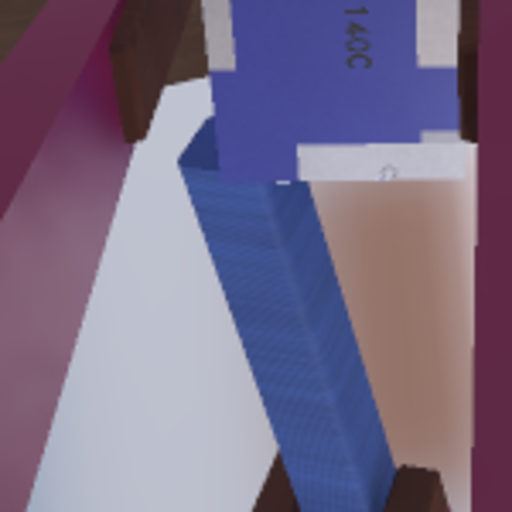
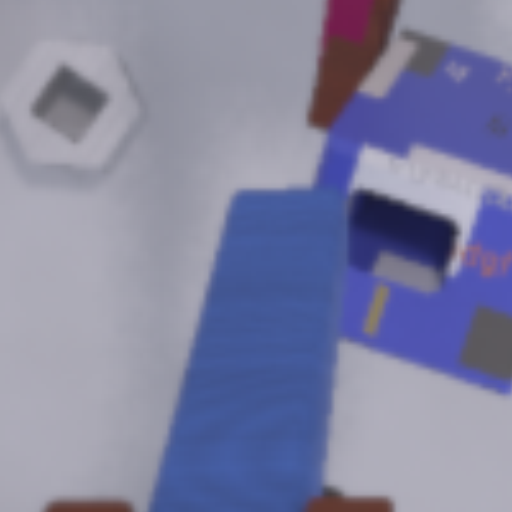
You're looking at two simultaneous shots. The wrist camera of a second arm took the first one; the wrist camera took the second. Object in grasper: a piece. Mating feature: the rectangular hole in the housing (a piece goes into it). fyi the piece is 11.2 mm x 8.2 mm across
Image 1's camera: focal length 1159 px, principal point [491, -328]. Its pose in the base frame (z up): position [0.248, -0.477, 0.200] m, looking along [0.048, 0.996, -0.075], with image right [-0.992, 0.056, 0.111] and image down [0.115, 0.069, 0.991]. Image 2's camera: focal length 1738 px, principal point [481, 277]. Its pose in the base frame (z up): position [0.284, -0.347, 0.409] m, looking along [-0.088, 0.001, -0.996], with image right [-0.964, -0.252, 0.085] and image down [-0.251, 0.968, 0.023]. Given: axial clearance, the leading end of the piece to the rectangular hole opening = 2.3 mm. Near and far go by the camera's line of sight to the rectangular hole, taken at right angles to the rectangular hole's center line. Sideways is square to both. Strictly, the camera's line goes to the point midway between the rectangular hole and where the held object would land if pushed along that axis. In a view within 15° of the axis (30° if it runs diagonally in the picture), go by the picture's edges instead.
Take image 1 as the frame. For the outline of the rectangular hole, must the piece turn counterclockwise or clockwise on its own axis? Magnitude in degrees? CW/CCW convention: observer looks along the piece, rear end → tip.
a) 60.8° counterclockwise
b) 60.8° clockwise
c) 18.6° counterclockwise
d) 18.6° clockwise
d
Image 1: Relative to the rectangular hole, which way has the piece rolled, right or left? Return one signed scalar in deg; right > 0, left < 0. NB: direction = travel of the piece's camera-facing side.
-18.6
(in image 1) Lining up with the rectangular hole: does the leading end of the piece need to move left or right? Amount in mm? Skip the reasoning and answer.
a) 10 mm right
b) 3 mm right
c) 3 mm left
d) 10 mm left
a
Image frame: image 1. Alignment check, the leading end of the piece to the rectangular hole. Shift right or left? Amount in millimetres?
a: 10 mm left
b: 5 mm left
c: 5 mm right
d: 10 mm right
d
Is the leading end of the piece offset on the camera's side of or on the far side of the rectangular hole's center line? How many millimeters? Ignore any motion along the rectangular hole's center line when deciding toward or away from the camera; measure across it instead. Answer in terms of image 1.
Far side, 3 mm
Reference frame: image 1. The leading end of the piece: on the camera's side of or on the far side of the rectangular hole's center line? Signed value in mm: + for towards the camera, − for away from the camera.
-3
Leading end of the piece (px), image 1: [234, 143]
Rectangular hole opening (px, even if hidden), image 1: [323, 133]
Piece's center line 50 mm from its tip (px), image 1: [335, 449]
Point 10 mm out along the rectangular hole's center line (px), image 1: [328, 204]
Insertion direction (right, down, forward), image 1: [0.00, -0.94, -0.35]
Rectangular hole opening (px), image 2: [396, 240]
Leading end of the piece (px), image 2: [289, 226]
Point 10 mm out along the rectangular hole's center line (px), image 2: [375, 280]
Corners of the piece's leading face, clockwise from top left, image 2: [228, 190], [344, 185], [350, 262], [236, 266]
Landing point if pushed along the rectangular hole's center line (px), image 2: [295, 218]
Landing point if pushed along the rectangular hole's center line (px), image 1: [232, 127]
